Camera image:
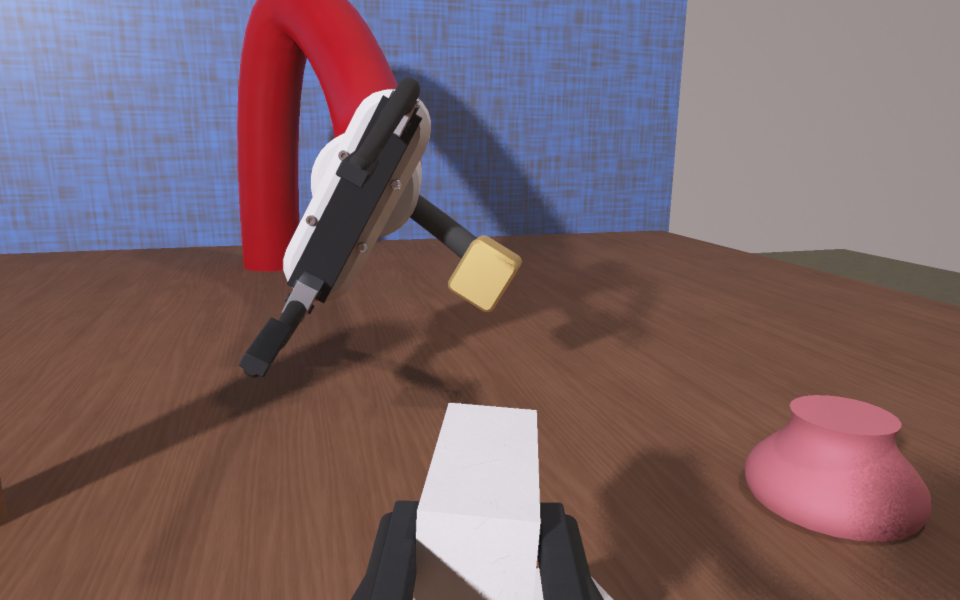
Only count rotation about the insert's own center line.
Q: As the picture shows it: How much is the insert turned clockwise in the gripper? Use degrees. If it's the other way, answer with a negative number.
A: 3
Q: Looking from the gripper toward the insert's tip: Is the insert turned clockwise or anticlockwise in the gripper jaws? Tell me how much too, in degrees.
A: clockwise, 3°
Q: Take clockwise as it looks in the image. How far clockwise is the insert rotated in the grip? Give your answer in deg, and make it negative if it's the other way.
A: 3
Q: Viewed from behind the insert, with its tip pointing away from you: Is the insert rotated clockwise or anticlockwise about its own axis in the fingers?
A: clockwise
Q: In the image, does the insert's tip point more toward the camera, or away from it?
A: away
